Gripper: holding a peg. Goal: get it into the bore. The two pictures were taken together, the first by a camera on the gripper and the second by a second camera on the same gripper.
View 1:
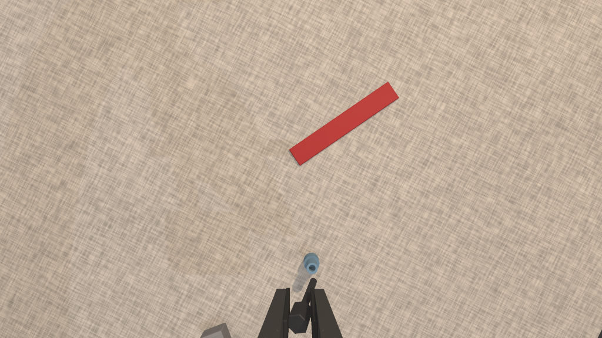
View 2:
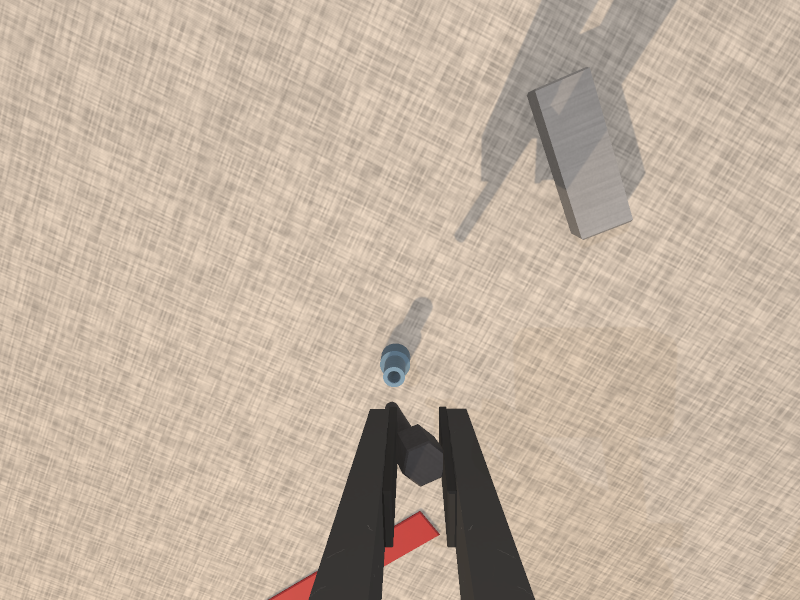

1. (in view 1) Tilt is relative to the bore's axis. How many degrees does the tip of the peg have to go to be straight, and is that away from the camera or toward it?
8°, away from the camera
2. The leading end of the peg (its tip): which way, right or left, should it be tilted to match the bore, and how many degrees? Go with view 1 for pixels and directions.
Left, 15°
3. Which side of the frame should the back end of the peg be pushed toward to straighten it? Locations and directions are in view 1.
Right
